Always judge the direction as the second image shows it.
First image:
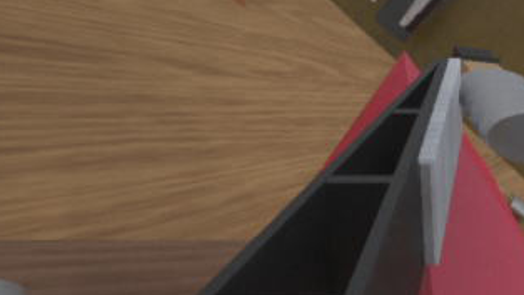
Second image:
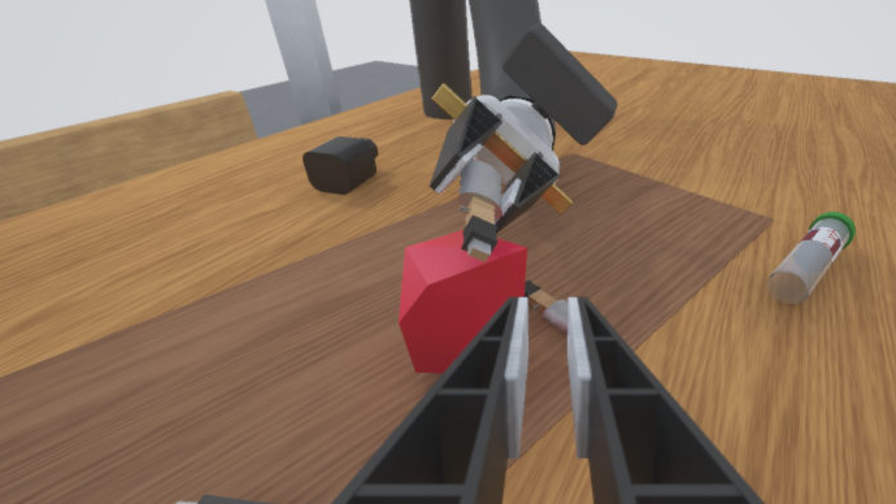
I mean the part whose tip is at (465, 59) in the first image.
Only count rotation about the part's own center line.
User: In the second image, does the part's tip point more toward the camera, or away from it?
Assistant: Toward

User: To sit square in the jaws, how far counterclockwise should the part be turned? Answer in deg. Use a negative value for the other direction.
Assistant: -10.0
